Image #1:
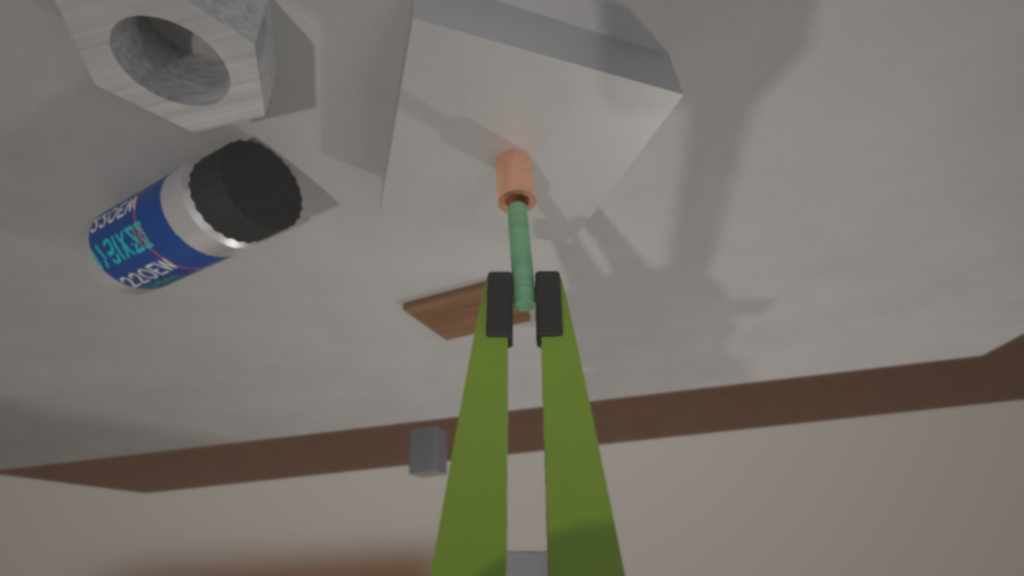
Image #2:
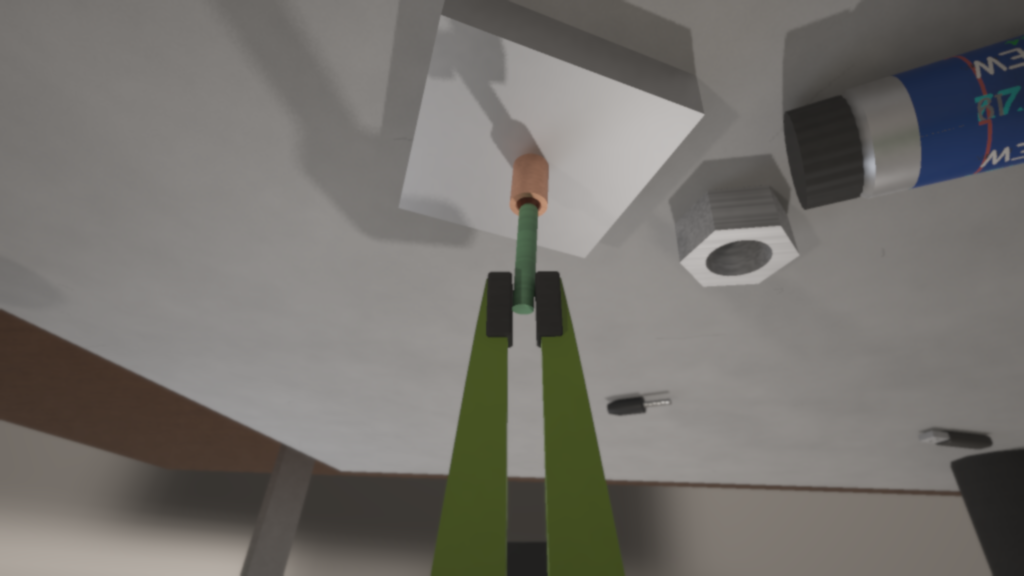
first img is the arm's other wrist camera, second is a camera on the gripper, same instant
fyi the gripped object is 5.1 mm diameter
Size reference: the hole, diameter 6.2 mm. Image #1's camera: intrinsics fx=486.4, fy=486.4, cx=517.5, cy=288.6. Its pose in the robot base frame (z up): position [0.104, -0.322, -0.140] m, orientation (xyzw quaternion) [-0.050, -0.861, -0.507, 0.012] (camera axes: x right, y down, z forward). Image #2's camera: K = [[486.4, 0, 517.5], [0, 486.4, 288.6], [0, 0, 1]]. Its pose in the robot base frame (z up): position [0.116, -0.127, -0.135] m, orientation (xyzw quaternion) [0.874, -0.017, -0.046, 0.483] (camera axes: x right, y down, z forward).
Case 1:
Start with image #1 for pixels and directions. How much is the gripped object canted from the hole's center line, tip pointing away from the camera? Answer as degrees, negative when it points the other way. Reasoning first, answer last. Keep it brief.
If it were straight, the gripped object would be seen about 51° from end-on
It's seen about 49° from end-on
Its rear end leans 51 - 49 = 2° nearer to the camera, so its tip points further from the camera
So: 2
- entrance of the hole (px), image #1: (517, 202)
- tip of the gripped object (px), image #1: (516, 203)
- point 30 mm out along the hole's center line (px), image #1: (526, 305)
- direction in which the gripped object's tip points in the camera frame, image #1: [-0.06, -0.85, 0.52]
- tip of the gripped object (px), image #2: (528, 205)
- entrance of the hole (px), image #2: (528, 205)
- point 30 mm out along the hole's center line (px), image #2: (521, 304)
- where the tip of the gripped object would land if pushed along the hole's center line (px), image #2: (528, 205)
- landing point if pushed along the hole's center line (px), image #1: (516, 202)
